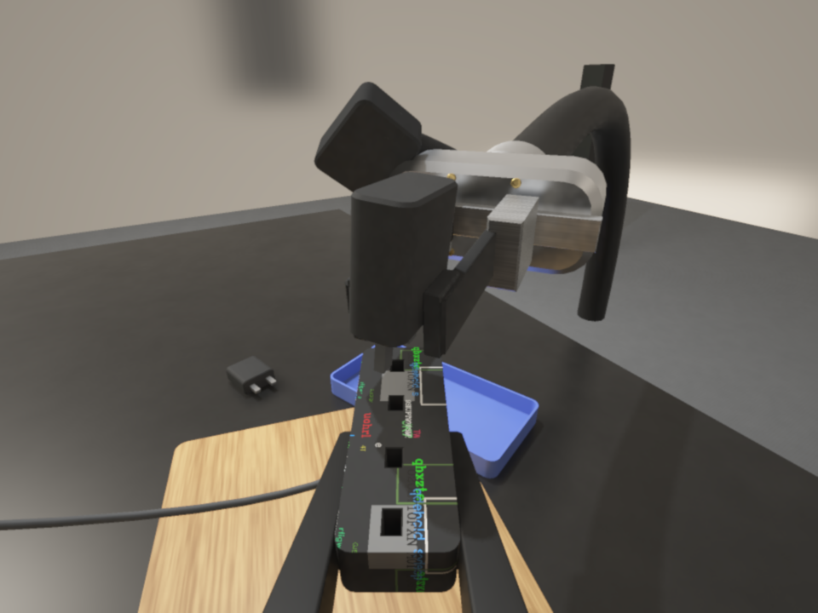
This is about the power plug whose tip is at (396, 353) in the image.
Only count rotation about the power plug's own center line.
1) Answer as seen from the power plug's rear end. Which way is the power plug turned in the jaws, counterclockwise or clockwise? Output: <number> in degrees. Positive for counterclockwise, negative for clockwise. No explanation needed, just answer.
0
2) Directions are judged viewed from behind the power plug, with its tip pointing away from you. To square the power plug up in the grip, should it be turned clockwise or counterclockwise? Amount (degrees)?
0°
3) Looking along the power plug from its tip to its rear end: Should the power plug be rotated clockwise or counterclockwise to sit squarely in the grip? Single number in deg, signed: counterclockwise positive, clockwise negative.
0
